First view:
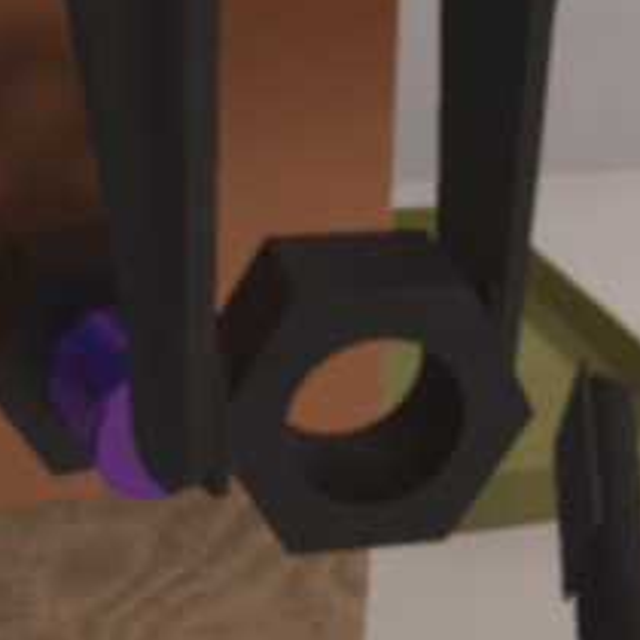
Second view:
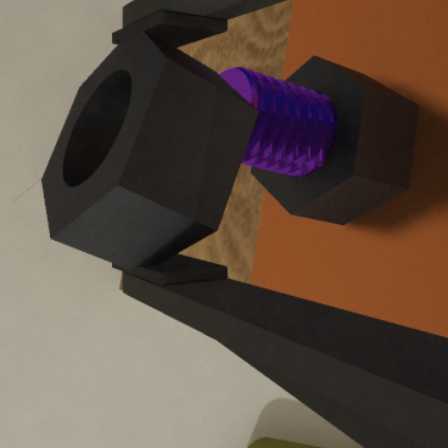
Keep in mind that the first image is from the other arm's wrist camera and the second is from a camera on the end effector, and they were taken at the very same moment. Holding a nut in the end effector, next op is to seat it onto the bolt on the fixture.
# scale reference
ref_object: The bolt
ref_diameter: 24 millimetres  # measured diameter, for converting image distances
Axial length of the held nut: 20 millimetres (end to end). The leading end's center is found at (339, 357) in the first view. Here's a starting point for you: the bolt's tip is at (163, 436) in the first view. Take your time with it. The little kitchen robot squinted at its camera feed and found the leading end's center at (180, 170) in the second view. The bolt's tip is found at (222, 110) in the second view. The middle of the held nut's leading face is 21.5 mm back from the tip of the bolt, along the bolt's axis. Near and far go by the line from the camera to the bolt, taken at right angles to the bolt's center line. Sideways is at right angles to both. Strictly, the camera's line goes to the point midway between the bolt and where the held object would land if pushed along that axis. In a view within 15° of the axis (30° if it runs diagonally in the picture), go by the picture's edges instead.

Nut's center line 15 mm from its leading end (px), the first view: (366, 406)
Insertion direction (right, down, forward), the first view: [-0.35, -0.46, 0.81]
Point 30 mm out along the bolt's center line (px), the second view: (117, 80)
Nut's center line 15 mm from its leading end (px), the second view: (119, 139)
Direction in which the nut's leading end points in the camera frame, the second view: [0.83, 0.40, 0.40]
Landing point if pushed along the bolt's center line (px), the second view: (262, 188)
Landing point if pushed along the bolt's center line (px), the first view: (277, 303)
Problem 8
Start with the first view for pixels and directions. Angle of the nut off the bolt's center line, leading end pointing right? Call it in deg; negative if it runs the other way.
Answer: 10.1
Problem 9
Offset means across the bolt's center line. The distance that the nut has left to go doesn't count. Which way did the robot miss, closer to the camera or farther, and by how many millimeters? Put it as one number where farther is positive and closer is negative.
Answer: -4 mm
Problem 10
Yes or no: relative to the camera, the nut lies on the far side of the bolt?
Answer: No
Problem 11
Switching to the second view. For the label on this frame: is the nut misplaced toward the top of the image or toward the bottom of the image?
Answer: Bottom
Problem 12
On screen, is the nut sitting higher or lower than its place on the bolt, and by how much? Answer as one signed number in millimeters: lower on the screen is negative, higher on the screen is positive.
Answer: -15 mm
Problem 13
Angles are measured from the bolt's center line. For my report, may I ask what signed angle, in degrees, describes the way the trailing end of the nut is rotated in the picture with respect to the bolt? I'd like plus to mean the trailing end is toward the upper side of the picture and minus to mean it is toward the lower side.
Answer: +11.8°
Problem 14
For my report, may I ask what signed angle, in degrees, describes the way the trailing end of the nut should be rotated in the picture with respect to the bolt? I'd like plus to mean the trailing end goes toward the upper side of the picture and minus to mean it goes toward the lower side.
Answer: -11.8°
